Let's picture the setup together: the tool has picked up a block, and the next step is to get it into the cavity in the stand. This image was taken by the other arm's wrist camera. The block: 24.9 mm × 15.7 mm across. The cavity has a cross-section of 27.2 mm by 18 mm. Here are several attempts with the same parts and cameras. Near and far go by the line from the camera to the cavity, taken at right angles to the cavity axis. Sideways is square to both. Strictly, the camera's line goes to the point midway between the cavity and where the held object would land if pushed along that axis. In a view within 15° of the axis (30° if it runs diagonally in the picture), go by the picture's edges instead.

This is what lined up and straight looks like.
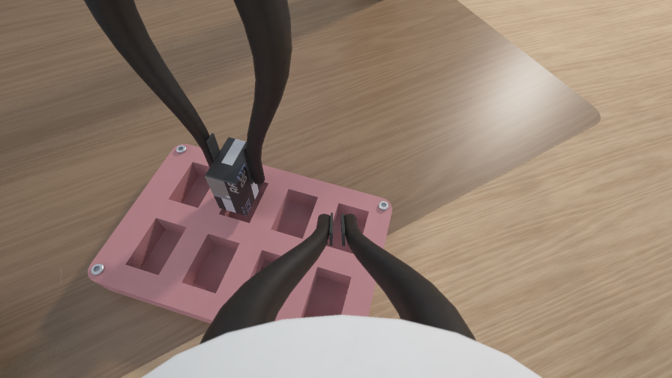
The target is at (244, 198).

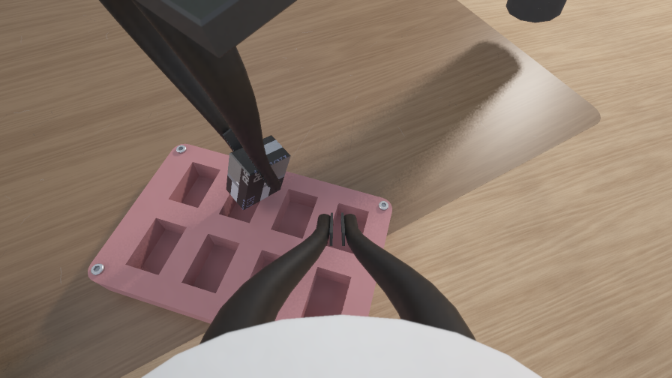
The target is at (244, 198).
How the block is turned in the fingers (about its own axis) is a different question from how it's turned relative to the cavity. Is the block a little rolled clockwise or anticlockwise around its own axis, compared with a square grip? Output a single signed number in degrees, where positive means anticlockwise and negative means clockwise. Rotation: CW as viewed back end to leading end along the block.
0.6
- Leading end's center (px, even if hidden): (253, 190)
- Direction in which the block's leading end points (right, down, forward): [-0.30, 0.56, 0.77]

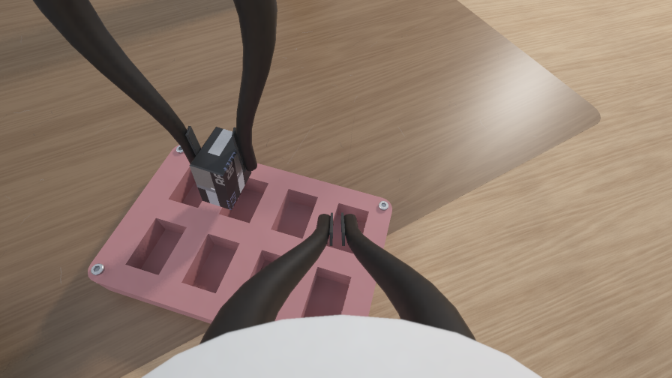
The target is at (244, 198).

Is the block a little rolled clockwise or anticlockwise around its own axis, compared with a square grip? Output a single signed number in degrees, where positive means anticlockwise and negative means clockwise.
-15.9
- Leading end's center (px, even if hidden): (228, 187)
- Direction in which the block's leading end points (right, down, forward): [-0.13, 0.54, 0.83]

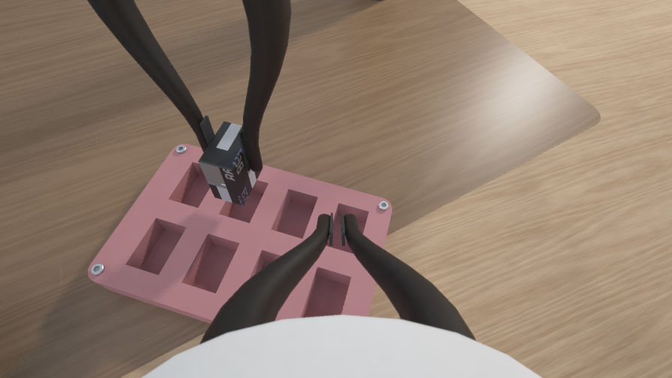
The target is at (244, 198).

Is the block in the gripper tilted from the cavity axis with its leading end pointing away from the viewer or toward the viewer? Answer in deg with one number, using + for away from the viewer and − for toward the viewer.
0.0

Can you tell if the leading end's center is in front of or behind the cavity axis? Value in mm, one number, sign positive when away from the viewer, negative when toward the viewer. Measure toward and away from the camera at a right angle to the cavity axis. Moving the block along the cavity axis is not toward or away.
-0.4

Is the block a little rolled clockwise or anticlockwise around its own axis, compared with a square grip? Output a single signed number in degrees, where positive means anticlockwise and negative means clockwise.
0.0
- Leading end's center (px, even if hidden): (239, 182)
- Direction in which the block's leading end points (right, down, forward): [-0.06, 0.53, 0.84]

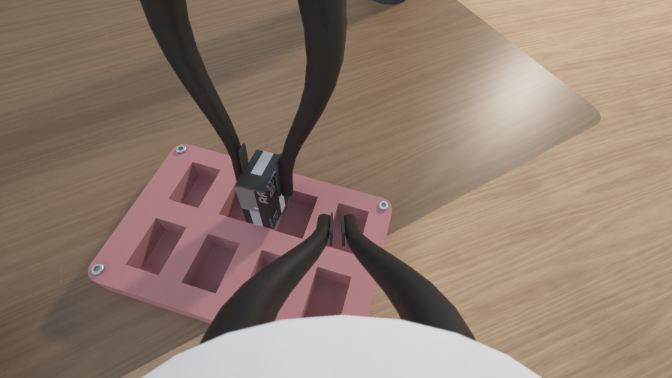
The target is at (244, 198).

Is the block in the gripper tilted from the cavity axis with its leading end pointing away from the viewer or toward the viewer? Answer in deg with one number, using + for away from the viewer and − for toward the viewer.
-6.8

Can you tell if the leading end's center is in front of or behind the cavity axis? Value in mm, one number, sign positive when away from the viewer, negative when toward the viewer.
-12.1

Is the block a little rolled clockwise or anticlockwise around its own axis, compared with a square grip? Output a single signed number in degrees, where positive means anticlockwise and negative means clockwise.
-0.2
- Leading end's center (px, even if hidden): (269, 208)
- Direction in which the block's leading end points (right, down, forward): [-0.02, 0.62, 0.78]

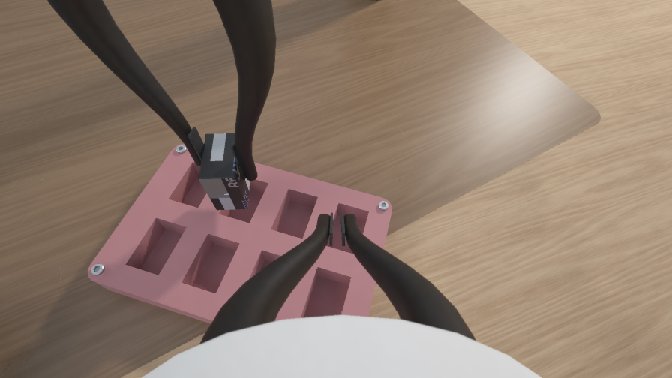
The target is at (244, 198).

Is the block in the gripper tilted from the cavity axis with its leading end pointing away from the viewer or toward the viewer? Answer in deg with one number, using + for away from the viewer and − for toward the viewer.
2.0

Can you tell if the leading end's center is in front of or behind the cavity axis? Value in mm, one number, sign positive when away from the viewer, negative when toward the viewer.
-0.6

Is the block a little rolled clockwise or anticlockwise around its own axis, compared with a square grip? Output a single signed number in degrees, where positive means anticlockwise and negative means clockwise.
19.8
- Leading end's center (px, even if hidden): (234, 189)
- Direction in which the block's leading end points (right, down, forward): [-0.04, 0.49, 0.87]

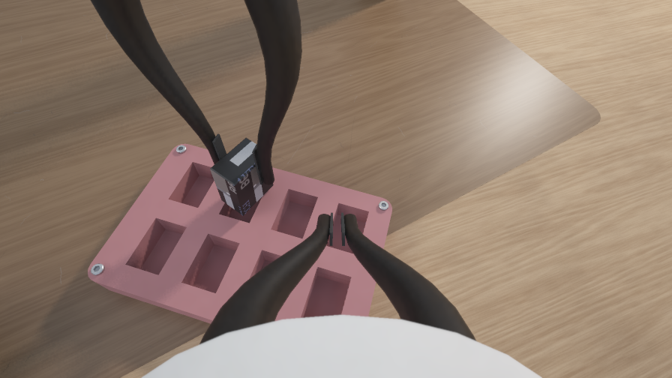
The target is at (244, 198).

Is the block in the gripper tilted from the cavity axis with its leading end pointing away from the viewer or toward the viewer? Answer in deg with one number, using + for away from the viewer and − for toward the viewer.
1.3

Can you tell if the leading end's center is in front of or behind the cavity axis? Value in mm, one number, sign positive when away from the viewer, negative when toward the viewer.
1.2

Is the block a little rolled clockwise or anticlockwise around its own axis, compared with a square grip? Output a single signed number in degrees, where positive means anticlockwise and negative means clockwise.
-18.6
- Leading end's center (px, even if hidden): (248, 193)
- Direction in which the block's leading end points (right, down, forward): [-0.10, 0.52, 0.85]

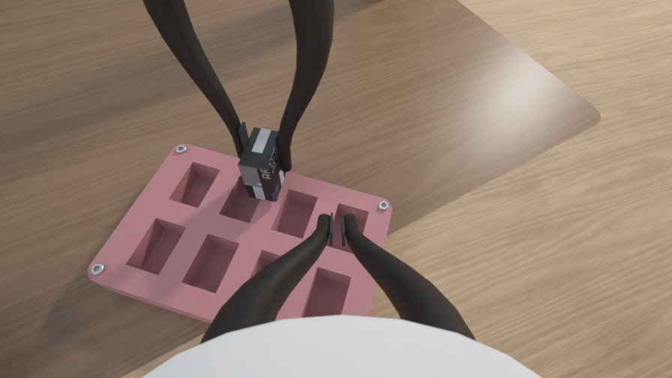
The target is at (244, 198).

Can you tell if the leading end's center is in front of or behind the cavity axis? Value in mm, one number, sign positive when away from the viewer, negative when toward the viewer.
5.4

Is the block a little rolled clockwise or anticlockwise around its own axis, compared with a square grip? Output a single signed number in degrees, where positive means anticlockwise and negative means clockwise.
5.1
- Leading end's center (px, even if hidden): (269, 181)
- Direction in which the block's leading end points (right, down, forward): [-0.03, 0.53, 0.85]
